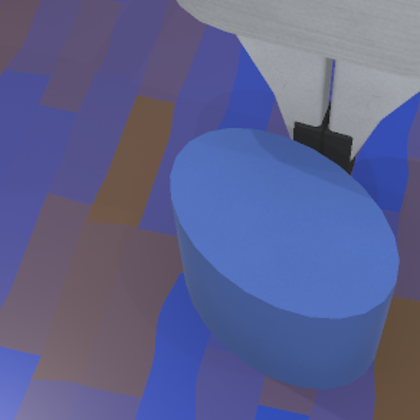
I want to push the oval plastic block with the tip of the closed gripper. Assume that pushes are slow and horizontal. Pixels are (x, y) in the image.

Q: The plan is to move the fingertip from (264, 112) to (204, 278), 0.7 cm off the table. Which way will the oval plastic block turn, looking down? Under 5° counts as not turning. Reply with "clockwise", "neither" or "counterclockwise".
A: counterclockwise
